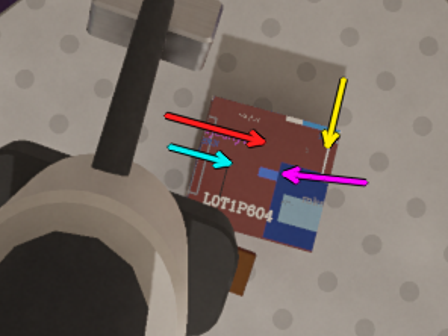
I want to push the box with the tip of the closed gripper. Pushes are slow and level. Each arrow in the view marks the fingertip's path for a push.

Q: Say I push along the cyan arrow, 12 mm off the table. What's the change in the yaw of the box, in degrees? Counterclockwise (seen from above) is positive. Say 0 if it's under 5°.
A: 0

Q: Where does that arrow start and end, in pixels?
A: From [170, 147] to [228, 162]
